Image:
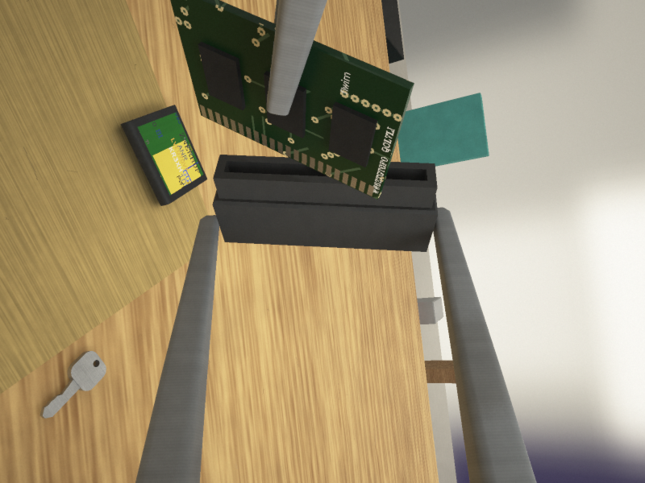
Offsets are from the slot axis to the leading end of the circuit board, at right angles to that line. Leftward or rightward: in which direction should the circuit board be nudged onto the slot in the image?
Rightward

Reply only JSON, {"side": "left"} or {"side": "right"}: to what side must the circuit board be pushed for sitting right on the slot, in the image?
{"side": "right"}

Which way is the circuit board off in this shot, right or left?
It's off to the left.

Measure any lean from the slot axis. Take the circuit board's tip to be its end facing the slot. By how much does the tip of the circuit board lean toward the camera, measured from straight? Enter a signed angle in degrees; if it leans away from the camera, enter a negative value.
-9°

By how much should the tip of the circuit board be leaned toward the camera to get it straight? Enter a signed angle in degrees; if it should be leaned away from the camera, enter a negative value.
9°

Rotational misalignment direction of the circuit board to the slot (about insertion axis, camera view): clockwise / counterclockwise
clockwise

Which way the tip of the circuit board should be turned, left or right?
It should be turned to the right.

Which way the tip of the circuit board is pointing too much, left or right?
It points too much to the left.

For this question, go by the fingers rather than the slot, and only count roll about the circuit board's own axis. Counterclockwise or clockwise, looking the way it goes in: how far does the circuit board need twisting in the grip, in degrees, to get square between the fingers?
counterclockwise, 29 degrees
